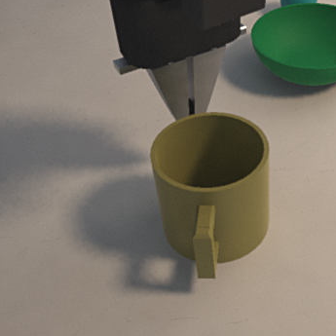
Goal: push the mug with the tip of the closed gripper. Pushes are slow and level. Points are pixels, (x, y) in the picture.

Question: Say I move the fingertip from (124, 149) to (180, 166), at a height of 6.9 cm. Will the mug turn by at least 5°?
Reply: Yes
